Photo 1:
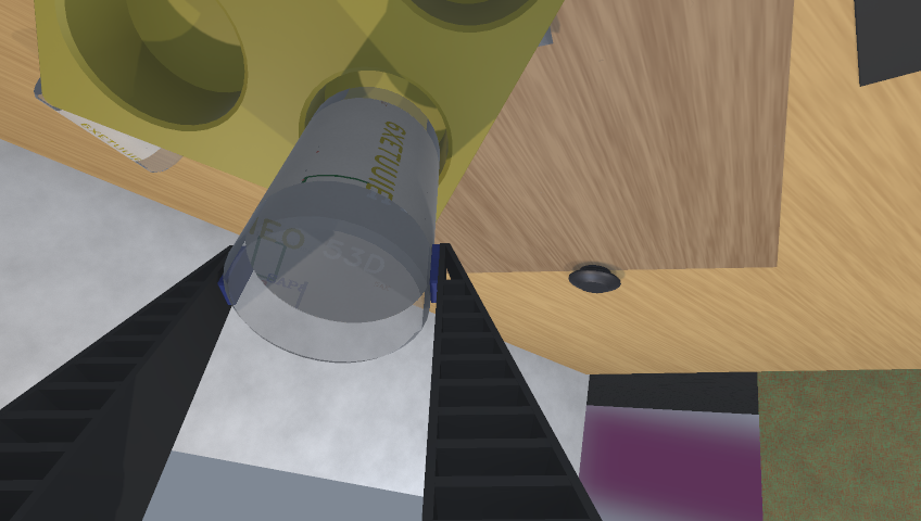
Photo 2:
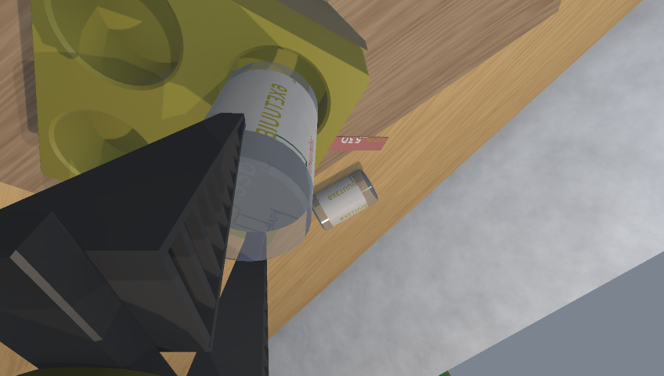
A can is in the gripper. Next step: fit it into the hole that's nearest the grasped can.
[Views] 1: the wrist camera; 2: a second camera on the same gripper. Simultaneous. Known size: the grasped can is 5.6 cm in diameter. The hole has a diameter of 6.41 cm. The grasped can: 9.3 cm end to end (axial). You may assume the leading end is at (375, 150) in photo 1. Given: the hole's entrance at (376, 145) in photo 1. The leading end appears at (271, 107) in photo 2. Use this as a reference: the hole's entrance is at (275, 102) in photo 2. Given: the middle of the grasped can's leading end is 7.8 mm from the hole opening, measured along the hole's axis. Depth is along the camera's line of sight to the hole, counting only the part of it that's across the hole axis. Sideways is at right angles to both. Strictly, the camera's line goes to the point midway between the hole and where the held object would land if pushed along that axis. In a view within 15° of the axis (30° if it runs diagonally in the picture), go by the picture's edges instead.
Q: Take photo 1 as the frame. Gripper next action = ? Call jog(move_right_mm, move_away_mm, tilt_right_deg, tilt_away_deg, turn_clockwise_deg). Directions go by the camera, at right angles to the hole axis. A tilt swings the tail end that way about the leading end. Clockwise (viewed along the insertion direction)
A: jog(0.0, 1.8, 0, 0, 0)
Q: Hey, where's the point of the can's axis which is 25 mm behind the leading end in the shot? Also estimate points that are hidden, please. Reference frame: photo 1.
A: (366, 179)
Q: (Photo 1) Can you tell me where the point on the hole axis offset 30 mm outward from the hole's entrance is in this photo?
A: (366, 180)
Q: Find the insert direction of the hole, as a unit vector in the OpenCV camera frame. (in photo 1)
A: [-0.01, -0.64, 0.76]
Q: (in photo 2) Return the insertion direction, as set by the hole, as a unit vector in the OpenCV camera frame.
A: [-0.01, -0.64, 0.76]
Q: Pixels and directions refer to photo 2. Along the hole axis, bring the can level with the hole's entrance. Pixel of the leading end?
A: (273, 101)
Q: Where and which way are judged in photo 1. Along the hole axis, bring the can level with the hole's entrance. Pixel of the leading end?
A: (377, 142)
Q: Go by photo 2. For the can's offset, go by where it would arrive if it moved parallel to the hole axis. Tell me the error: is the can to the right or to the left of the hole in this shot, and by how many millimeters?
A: To the left, 2 millimeters
